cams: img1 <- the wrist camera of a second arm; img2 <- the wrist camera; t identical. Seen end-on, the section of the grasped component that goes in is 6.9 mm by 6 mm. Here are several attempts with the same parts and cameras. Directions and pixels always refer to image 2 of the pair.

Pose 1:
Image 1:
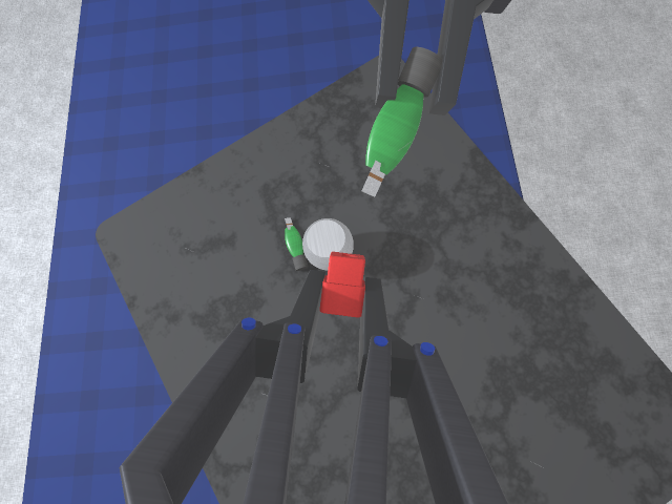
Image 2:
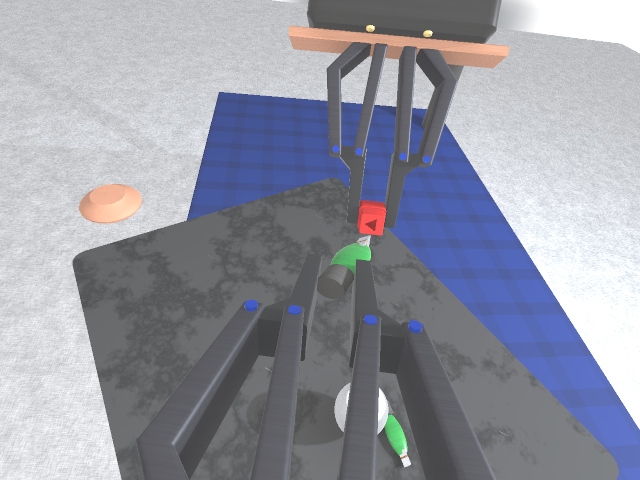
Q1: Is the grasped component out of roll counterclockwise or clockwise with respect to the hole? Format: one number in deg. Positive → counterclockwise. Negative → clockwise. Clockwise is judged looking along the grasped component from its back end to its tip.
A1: 0

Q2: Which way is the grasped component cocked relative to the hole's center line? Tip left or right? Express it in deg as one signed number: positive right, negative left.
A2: 17

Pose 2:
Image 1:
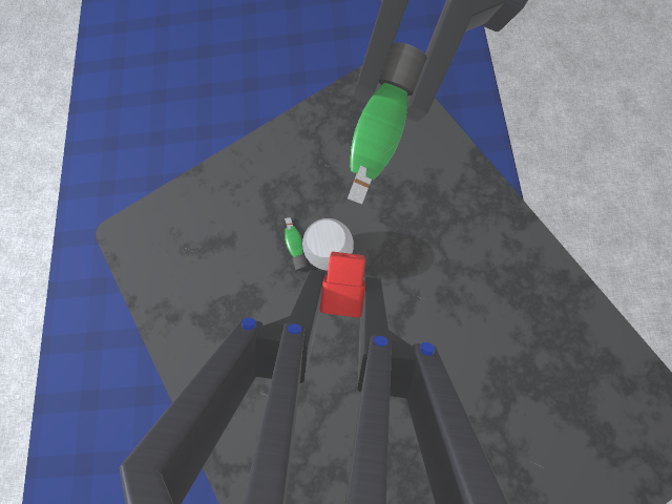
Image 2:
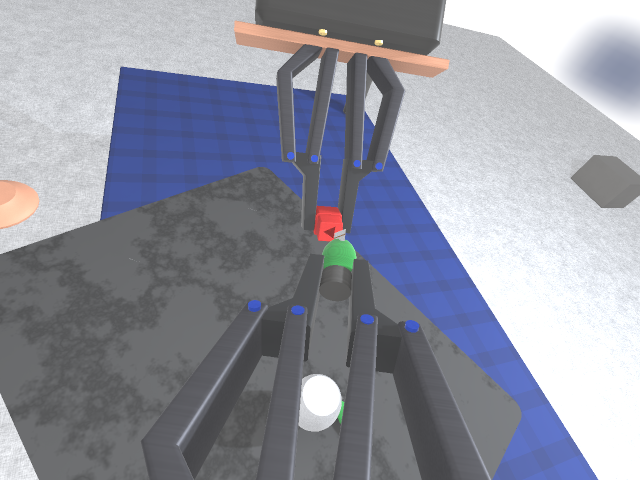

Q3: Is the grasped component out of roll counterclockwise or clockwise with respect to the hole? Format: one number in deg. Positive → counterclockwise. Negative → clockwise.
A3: 3

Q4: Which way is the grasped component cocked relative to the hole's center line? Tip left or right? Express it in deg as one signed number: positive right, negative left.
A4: 12

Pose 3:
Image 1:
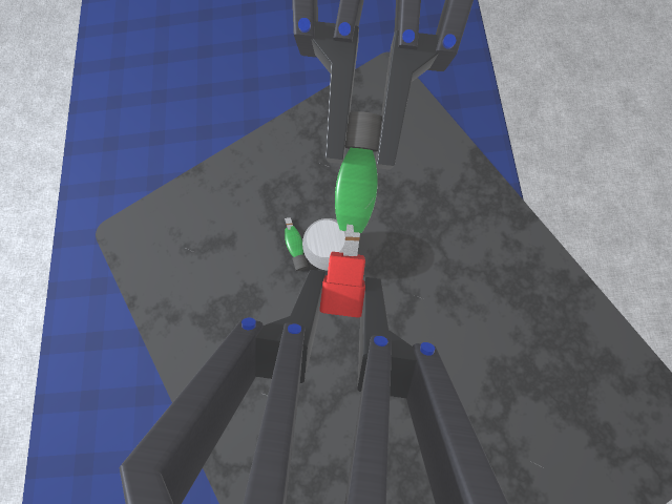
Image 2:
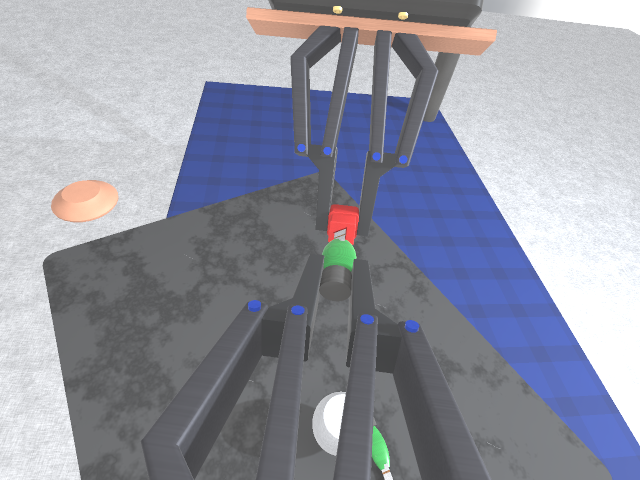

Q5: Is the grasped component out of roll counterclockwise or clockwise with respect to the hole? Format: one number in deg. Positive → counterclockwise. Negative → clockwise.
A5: 0

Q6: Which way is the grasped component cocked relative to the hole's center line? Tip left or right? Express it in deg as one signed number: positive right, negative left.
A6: 0

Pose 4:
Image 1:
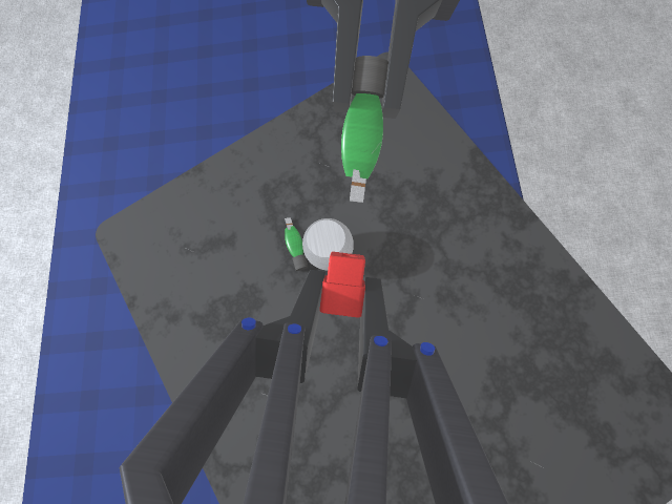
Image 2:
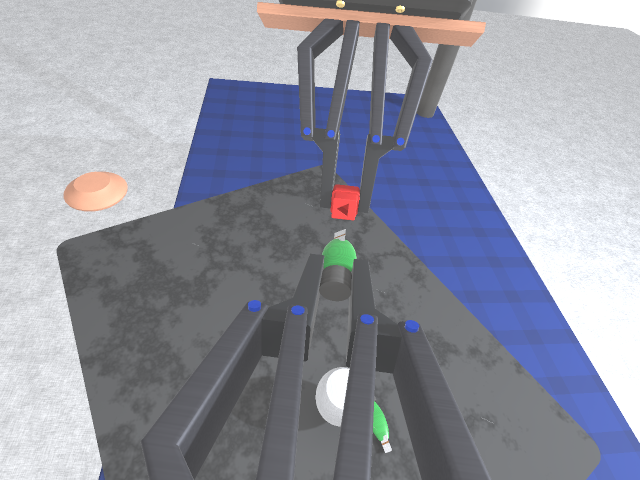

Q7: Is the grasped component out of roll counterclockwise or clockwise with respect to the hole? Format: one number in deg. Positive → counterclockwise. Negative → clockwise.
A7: 0

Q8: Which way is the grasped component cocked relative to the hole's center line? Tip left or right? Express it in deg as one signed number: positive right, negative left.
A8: 0

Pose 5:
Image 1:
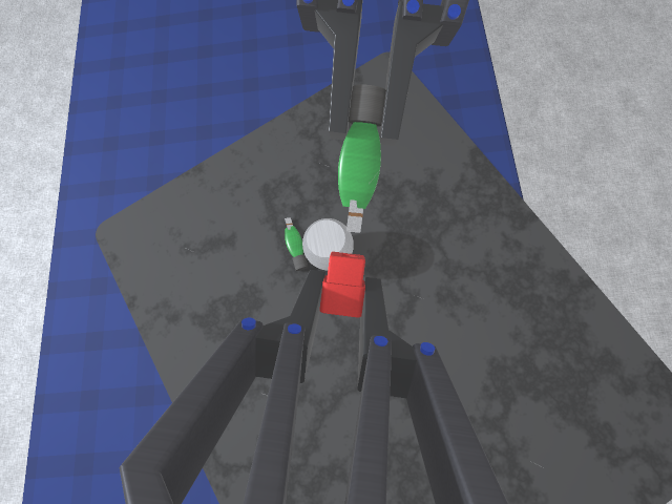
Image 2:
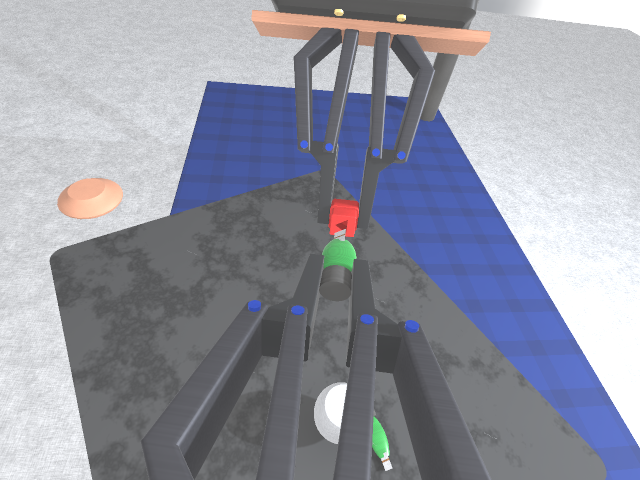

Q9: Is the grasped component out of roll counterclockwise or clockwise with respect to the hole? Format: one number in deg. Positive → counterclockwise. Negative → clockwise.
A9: 0

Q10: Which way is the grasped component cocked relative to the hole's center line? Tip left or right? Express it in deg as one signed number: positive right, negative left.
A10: 0

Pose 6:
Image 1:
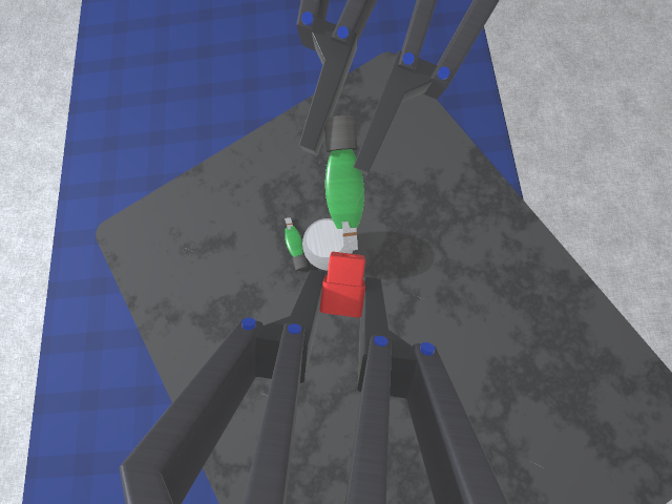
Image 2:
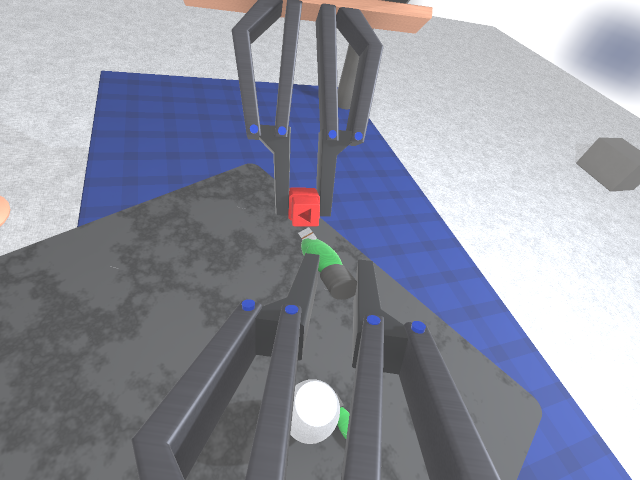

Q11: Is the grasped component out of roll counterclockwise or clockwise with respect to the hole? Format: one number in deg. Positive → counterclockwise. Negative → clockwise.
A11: -3

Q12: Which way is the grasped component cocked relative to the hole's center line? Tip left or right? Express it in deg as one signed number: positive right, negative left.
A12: -11
